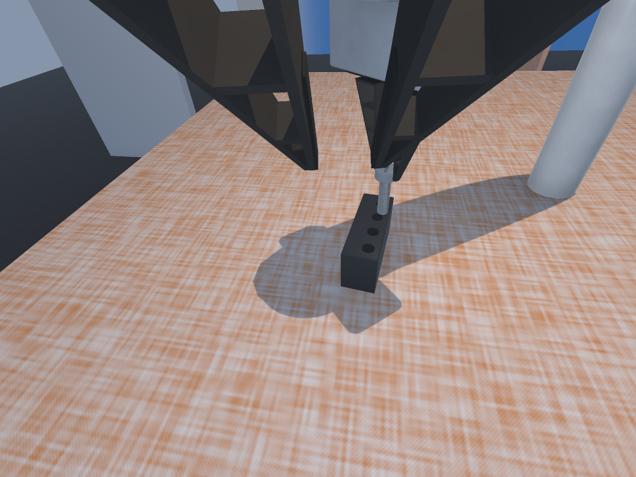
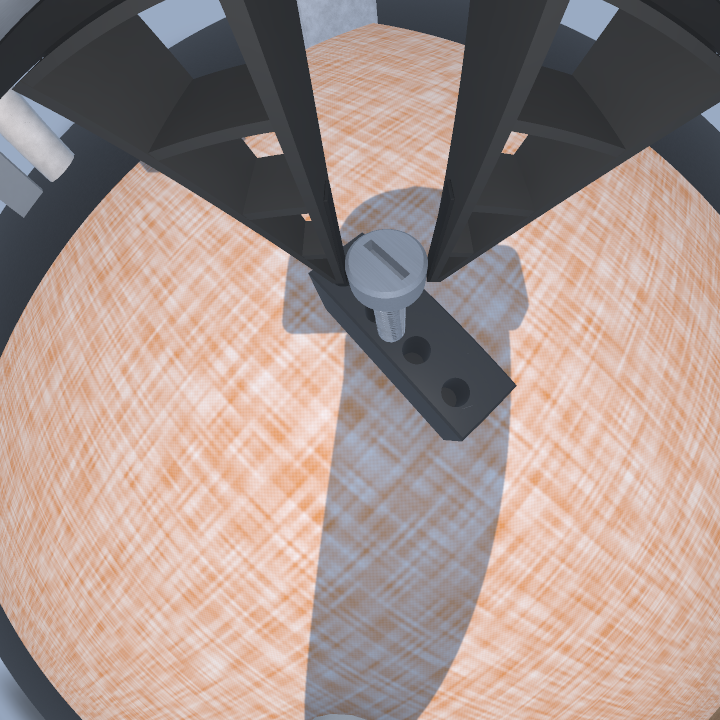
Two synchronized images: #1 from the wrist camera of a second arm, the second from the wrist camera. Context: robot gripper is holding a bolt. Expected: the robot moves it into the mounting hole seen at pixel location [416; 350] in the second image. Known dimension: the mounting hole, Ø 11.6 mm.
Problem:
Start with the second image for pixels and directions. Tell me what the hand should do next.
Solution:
Shift the bolt 10.6 mm right and 1.9 mm towards the camera. Then guide it straight in.

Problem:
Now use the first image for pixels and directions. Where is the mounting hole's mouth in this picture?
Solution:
(377, 217)

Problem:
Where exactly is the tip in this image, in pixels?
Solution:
(382, 211)

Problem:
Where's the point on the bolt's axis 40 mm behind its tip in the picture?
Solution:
(386, 173)

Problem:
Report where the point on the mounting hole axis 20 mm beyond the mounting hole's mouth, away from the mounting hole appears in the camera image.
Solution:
(378, 200)

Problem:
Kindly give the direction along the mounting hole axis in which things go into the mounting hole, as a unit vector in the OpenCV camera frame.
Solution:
[0.05, 0.74, 0.67]

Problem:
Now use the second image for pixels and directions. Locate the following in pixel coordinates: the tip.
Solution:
(391, 329)

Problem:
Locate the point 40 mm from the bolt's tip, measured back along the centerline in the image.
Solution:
(386, 271)

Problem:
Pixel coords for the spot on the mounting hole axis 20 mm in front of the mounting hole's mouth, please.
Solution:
(421, 334)

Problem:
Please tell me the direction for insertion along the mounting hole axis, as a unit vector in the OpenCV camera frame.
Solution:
[0.09, 0.25, 0.96]

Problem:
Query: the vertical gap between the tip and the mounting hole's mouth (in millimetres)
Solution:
14.5 mm

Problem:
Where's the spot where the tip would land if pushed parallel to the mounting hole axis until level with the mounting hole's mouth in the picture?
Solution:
(391, 341)

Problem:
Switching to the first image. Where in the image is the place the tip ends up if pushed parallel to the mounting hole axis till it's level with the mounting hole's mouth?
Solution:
(380, 223)

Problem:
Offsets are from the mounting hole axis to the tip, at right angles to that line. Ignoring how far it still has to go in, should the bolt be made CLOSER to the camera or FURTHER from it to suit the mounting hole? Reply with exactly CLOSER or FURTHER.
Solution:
FURTHER
